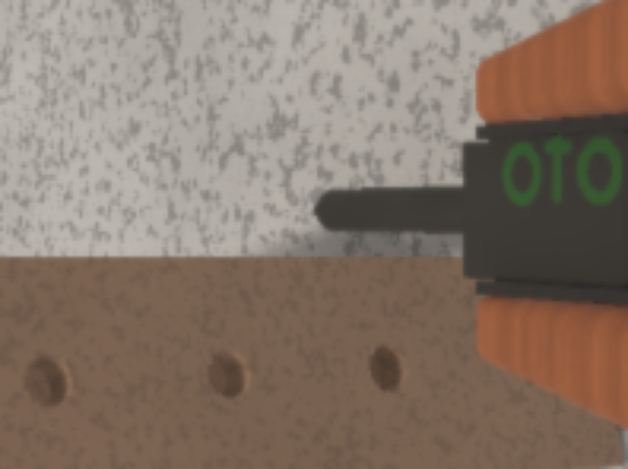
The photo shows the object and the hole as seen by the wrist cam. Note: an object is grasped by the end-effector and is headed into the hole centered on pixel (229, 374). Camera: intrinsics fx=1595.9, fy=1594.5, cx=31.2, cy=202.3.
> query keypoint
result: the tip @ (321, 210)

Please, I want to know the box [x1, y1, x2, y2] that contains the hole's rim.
[210, 352, 247, 397]
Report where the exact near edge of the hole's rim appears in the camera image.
(212, 381)
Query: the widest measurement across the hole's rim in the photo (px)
45 px
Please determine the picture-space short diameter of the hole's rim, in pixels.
36 px
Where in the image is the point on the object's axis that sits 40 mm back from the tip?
(582, 209)
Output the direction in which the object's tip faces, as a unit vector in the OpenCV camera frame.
[-0.36, 0.01, 0.93]
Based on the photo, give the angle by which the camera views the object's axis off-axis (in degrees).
31.6 deg
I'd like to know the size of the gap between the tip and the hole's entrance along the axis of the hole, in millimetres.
12.4 mm
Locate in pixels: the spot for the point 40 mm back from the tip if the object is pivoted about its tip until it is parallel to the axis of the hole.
(622, 91)
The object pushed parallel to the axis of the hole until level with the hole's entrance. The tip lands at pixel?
(251, 237)
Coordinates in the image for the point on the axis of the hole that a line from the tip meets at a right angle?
(300, 355)
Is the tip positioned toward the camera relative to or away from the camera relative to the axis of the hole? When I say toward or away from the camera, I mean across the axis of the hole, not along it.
Away
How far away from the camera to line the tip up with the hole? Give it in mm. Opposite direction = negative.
-9.1
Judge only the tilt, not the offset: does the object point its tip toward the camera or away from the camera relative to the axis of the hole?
Away
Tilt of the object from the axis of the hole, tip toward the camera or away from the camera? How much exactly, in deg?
Away, 11.5 deg
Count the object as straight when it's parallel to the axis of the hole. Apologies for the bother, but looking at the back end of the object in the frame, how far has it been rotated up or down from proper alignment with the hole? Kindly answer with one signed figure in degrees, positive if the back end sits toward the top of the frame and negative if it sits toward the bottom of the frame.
-11.8°
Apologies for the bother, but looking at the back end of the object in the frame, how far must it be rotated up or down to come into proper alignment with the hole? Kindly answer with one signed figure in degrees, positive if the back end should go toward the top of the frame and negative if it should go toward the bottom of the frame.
+11.8°
